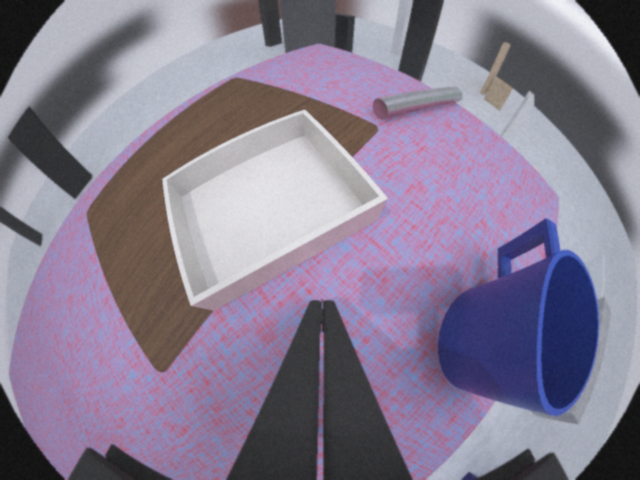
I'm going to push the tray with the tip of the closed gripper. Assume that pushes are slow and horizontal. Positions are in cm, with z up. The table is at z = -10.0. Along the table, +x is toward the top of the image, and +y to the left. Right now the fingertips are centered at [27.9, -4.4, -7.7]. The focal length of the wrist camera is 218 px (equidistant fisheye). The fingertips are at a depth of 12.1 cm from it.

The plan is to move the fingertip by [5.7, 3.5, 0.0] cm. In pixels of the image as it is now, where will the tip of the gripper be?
[270, 216]

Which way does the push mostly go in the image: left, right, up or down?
up

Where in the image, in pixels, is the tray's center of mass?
[261, 198]

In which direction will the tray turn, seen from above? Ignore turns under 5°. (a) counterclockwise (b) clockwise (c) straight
c
